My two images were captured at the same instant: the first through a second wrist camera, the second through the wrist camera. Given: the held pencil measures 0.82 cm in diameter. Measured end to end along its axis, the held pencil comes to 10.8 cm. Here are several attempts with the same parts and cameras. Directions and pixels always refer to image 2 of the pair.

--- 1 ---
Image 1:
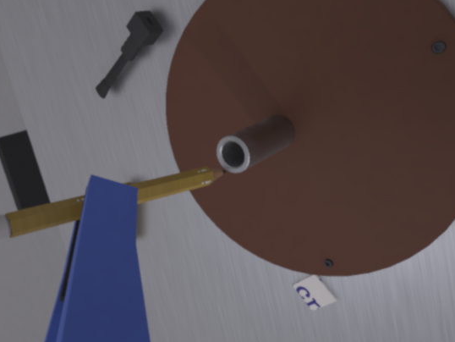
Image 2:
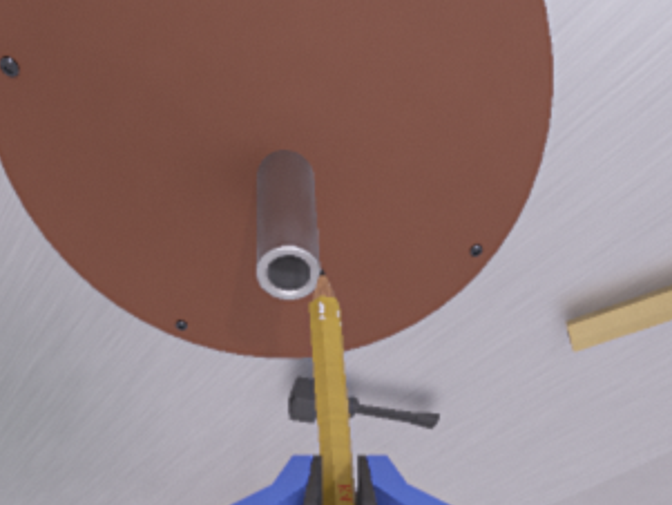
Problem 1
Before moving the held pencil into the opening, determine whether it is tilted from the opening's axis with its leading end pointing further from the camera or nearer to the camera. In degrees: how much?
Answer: 11 degrees nearer

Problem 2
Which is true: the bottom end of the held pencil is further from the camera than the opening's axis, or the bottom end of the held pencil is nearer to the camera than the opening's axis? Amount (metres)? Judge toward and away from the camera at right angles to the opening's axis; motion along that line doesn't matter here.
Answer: 0.0015 m nearer

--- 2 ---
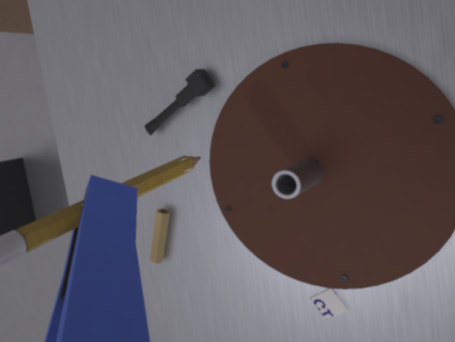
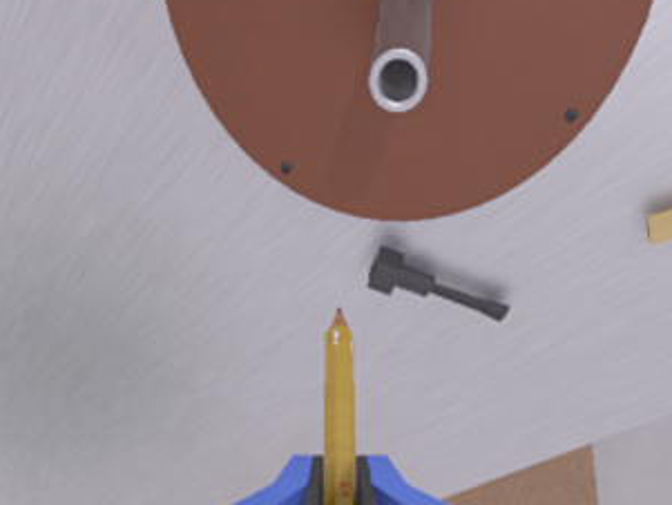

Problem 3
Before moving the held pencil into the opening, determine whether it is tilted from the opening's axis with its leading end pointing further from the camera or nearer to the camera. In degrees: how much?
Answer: 3 degrees further

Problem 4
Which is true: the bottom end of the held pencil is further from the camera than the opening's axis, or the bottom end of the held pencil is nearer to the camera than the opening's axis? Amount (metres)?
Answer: 0.0280 m further

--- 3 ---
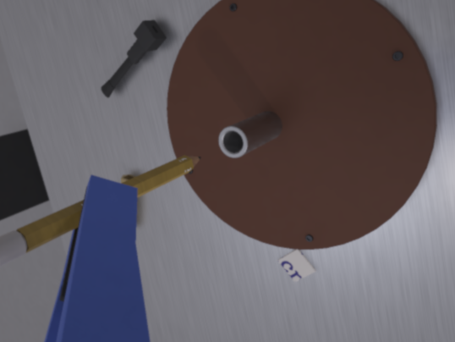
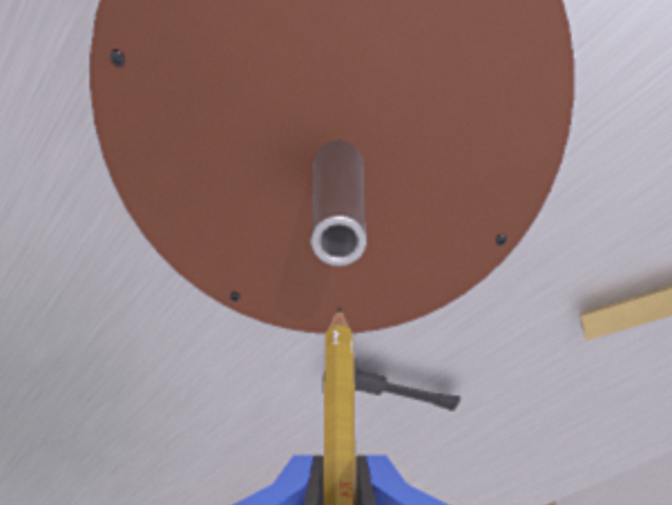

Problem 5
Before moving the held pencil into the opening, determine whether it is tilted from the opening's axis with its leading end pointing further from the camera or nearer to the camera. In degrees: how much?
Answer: 0 degrees

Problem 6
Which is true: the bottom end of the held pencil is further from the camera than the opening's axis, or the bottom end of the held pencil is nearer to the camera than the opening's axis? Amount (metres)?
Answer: 0.0000 m
